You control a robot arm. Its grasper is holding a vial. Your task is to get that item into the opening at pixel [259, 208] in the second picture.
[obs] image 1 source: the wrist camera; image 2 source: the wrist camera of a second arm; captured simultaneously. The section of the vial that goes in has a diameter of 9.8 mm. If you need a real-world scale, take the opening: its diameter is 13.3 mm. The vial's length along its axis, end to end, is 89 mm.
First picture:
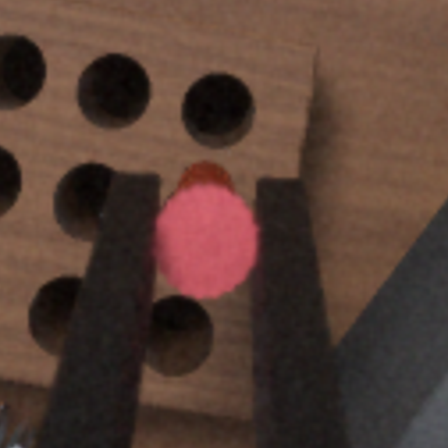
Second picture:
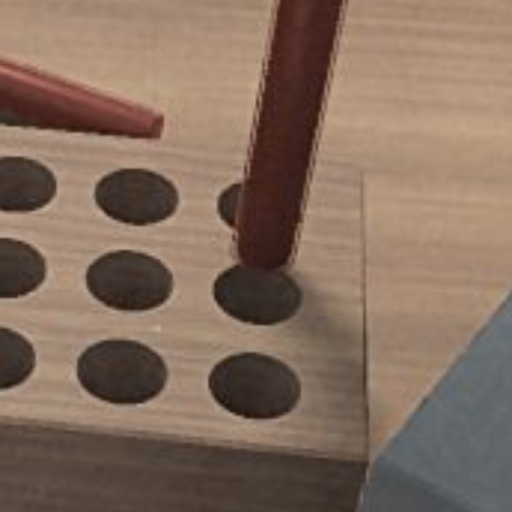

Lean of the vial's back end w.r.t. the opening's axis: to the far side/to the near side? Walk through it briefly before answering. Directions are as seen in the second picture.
Tip at (262, 257)
30 mm back along its center line: (293, 93)
If it were straight, that would be at (294, 97)
The difference has a component of 4.1 px to the far side
At about 4.5 px/mm, that's 4.1 / 4.5 = 0.9 mm
Its back end leans asin(0.9 / 30) = 2° that way, so its tip points to the near side
Final answer: Far side
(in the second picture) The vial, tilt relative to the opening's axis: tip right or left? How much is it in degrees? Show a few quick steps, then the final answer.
Tip at (262, 257)
30 mm back along its center line: (293, 93)
If it were straight, that would be at (294, 97)
The difference has a component of 1.8 px left
At about 7.24 px/mm, that's 1.8 / 7.24 = 0.2 mm
Its back end leans asin(0.2 / 30) = 0° that way
Final answer: 0°
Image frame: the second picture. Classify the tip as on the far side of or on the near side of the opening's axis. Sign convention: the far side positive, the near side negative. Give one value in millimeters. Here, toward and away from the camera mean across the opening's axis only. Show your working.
Tip at (262, 257), opening at (259, 208)
Gap along the axis ≈ 2.1 mm
Pushed straight in, it lands at (260, 268)
Its miss has a component of 58.4 px to the near side
Scale that way ≈ 4.4 px/mm
Offset = 58.4 / 4.4 = 13.3 mm
Final answer: -13.3
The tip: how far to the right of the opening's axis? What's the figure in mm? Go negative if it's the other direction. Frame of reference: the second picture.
+1.8
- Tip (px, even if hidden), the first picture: (205, 189)
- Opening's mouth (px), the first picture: (218, 110)
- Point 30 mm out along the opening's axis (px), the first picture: (219, 119)
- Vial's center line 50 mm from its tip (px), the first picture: (205, 213)
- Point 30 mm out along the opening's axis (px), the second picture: (290, 49)
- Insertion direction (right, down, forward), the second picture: [-0.01, 0.65, 0.76]
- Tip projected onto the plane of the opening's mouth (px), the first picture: (205, 188)
